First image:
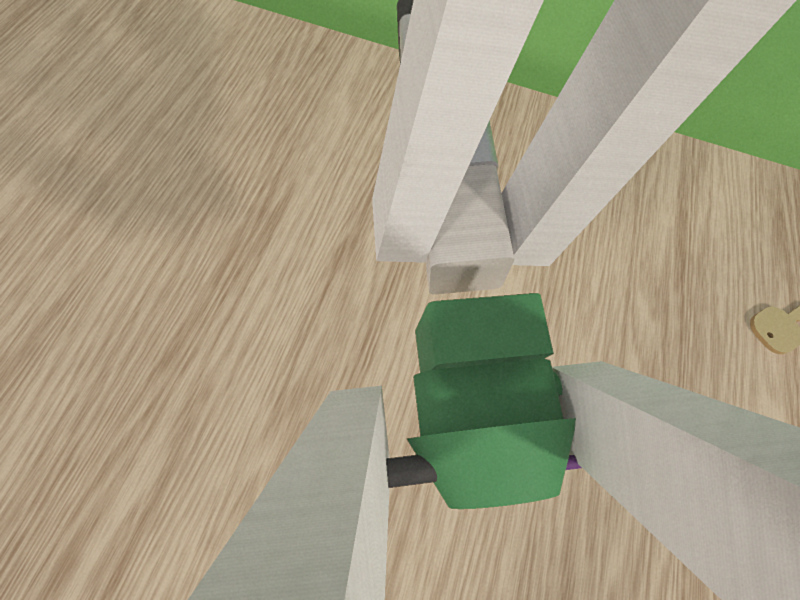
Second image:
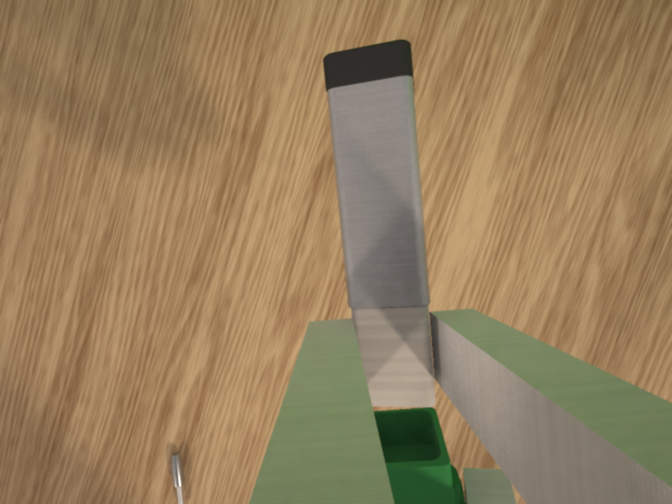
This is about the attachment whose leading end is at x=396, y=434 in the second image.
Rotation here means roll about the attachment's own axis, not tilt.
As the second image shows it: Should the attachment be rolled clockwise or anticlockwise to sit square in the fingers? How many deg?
clockwise, 7°

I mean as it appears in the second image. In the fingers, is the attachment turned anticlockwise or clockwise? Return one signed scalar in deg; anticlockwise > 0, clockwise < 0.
+7

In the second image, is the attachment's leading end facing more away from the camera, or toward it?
toward
